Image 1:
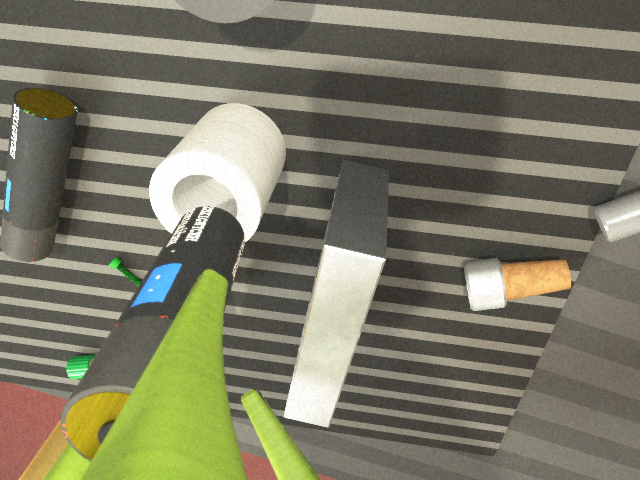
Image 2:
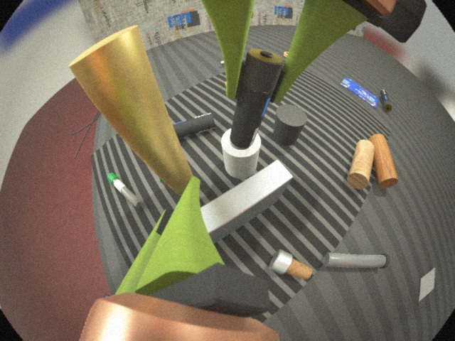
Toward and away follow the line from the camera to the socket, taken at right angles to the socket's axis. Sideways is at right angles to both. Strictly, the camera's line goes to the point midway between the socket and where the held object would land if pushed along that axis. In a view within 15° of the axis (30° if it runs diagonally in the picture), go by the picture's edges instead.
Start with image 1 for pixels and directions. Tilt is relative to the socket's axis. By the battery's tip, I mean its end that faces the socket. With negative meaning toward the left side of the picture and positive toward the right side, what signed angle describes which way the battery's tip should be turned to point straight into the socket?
+2°
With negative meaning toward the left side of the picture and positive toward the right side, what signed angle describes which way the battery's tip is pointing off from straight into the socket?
-2°
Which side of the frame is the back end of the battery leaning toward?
Right
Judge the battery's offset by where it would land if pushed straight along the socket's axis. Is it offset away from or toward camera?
Away
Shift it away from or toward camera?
Toward
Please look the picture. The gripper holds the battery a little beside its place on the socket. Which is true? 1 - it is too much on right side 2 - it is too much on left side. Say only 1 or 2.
1
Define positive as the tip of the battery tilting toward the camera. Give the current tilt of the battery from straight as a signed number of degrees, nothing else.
-10
